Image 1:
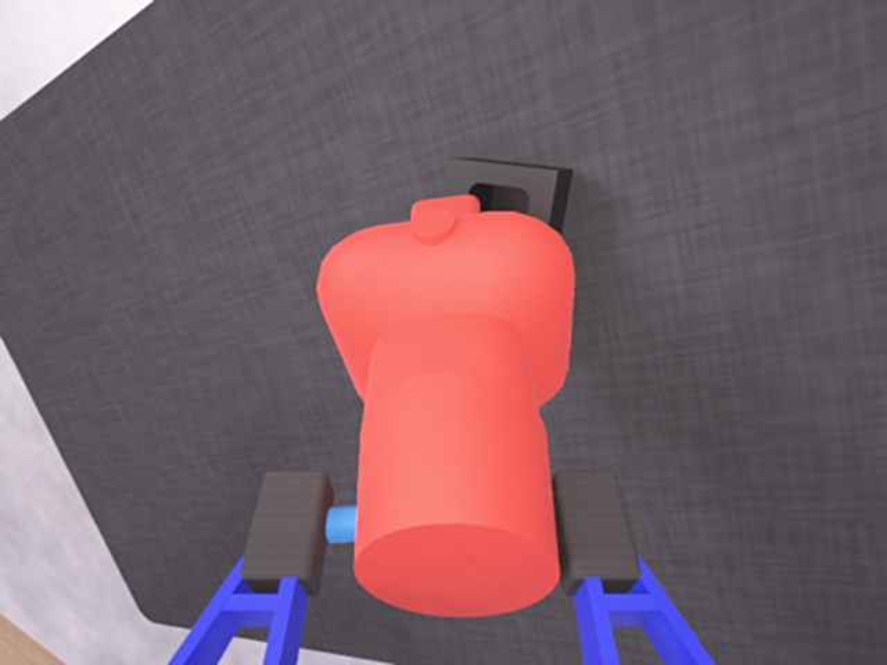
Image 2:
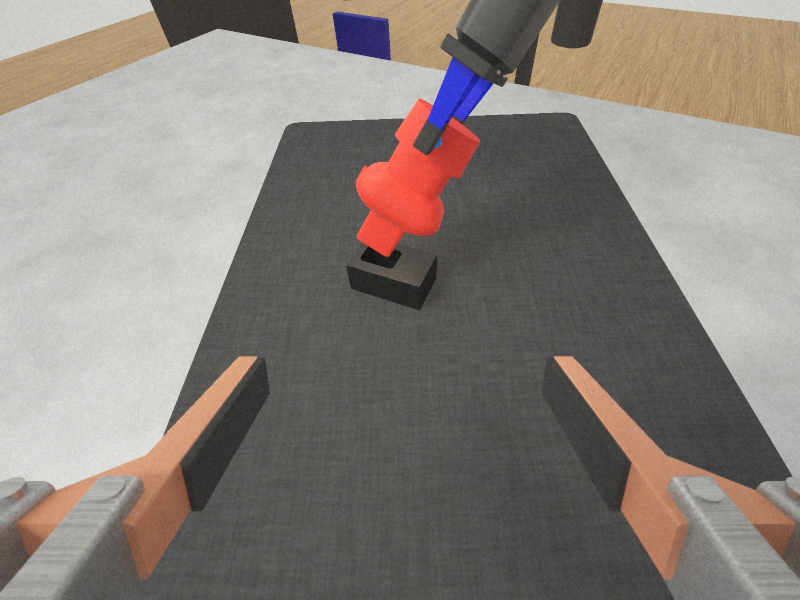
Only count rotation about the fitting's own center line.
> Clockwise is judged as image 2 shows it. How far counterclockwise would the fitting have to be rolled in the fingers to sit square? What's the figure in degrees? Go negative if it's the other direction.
-8
